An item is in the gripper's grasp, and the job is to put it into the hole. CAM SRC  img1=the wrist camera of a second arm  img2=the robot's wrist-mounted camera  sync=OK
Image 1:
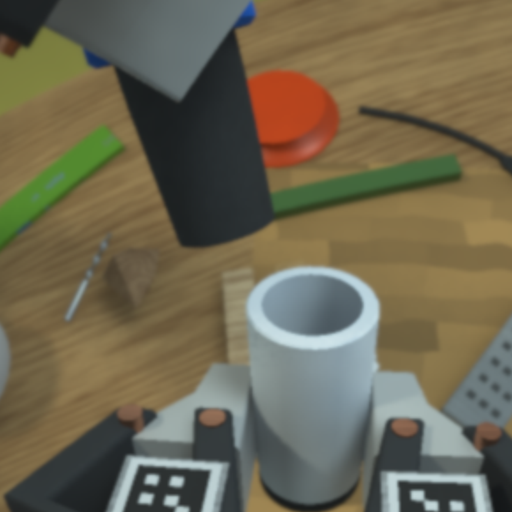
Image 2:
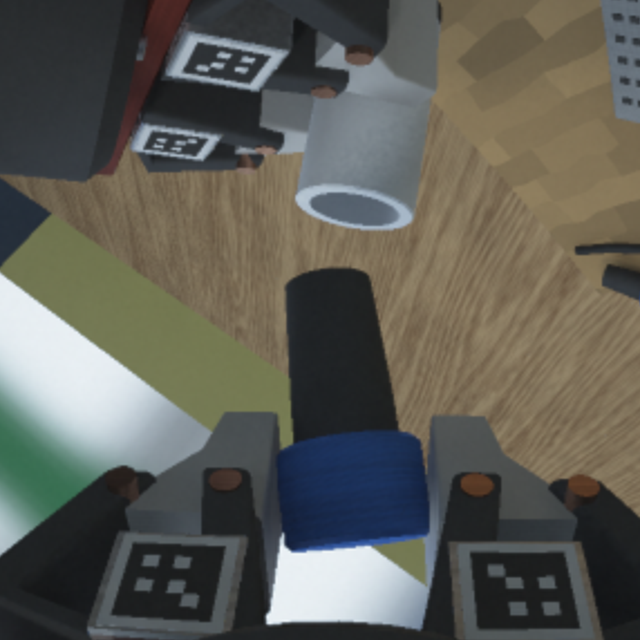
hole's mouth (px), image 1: [312, 303]
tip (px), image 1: [226, 228]
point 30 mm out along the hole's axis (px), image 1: [313, 142]
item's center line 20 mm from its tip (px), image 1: [188, 98]
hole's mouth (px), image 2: [354, 209]
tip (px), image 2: [327, 284]
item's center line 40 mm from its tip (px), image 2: [356, 519]
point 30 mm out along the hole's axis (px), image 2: [329, 360]
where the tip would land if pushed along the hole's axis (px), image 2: [345, 181]
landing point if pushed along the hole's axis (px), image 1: [235, 327]
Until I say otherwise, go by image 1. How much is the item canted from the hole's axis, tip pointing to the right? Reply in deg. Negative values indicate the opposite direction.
12
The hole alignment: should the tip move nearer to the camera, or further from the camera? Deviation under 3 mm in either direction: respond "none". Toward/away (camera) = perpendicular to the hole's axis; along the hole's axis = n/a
further
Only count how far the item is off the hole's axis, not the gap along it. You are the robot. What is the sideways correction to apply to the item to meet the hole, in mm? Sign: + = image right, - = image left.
+13.2 mm
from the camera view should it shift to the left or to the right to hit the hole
to the right
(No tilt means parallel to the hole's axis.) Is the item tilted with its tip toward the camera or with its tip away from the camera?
It's tilted 13° with its tip toward the camera.
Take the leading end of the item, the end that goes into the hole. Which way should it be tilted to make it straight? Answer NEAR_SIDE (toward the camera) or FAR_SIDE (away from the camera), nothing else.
FAR_SIDE
